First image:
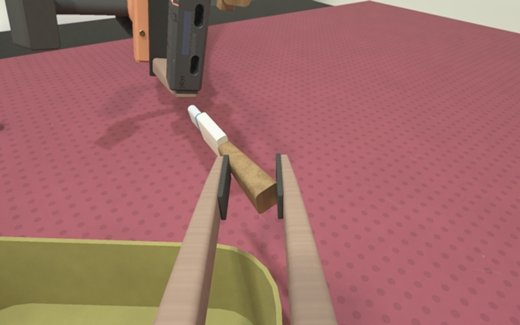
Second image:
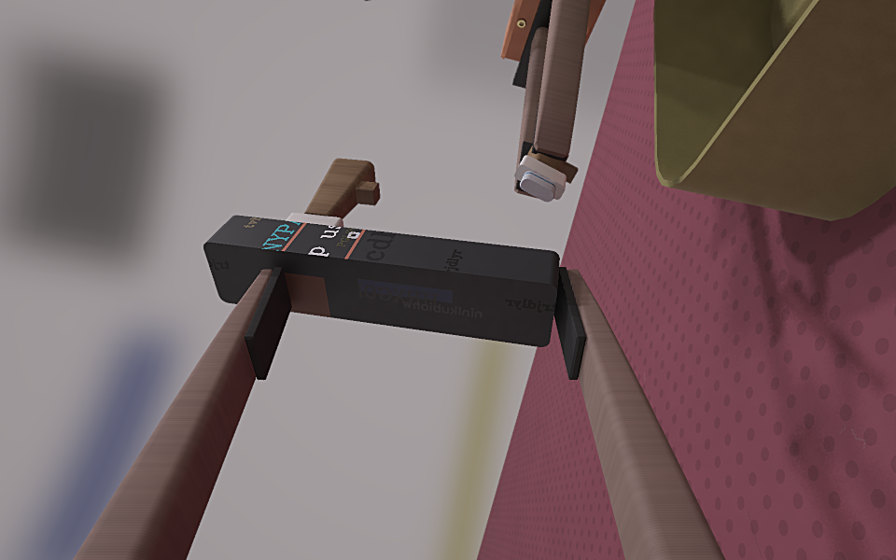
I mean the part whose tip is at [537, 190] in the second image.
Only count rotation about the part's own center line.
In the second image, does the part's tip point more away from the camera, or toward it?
toward
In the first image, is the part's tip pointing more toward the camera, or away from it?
away
